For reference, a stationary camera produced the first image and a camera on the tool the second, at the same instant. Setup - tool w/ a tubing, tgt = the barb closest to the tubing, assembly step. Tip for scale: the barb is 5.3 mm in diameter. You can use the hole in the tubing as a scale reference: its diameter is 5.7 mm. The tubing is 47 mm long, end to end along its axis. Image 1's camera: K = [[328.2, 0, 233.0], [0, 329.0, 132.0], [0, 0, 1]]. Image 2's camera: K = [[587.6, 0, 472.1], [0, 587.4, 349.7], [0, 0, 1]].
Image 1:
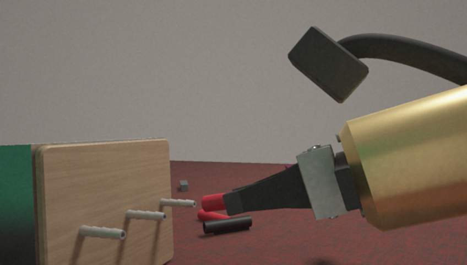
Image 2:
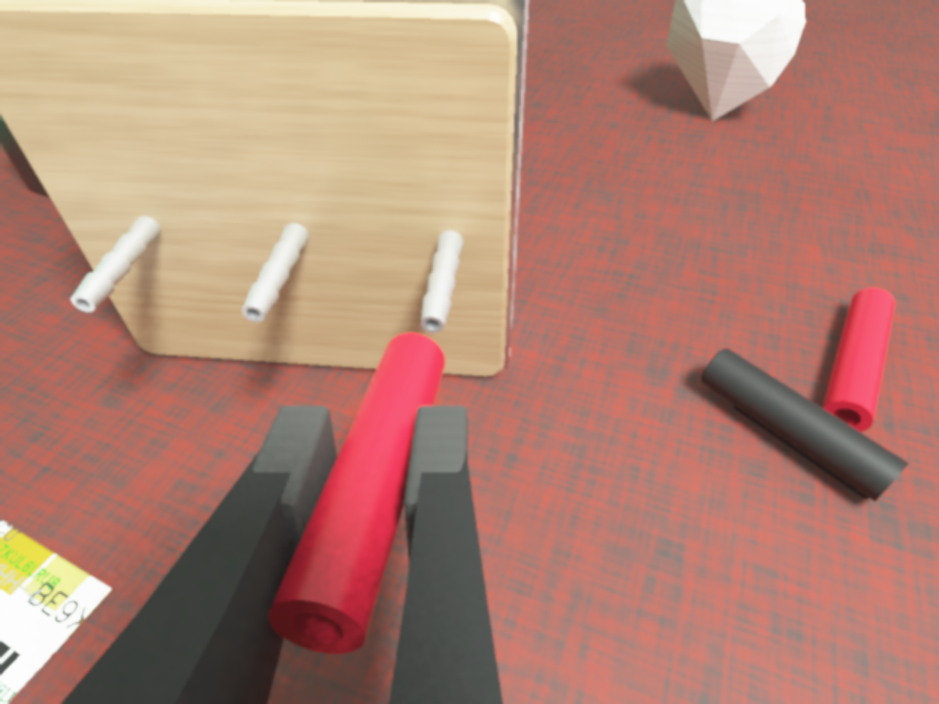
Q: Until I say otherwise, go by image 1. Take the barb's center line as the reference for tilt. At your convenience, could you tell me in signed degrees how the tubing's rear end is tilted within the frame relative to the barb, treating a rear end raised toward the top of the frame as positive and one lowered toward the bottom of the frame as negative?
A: +9°
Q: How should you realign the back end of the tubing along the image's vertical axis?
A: Tilt it down
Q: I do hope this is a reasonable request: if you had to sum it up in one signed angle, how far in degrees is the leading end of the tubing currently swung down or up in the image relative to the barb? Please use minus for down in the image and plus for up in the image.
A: -9°
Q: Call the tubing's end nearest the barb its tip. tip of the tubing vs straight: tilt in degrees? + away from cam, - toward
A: +4°
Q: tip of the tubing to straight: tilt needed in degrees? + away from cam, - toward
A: -4°
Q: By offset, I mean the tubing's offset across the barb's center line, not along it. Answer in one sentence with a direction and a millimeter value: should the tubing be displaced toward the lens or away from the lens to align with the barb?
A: It should be displaced 1.6 mm away from the lens.
